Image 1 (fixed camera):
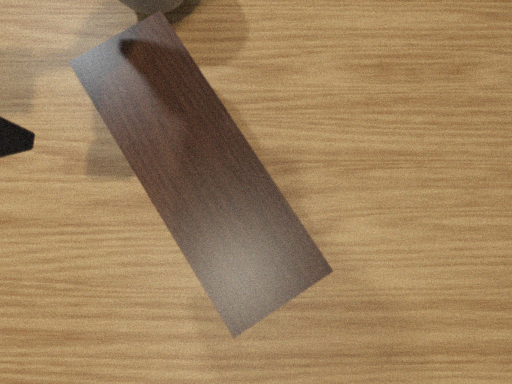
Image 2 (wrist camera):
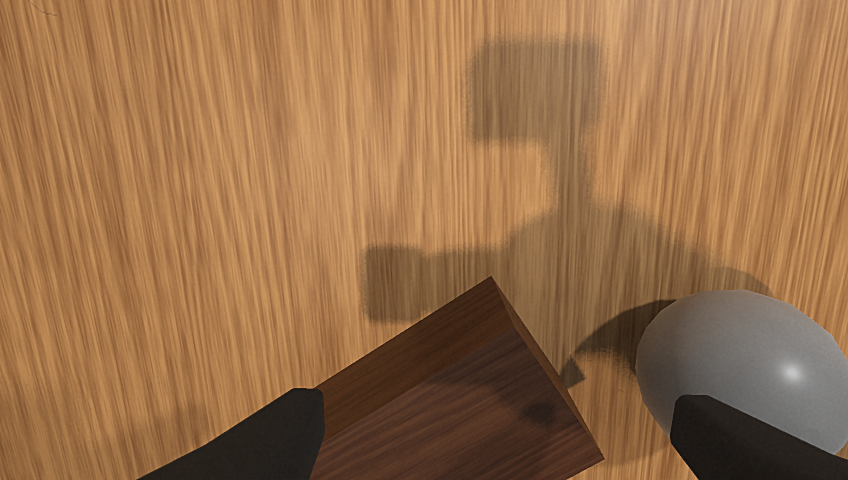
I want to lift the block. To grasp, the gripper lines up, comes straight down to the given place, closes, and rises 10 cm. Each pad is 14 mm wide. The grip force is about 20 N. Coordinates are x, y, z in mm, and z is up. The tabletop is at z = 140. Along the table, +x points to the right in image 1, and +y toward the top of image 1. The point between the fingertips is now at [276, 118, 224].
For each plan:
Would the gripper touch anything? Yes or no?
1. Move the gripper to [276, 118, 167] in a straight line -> No
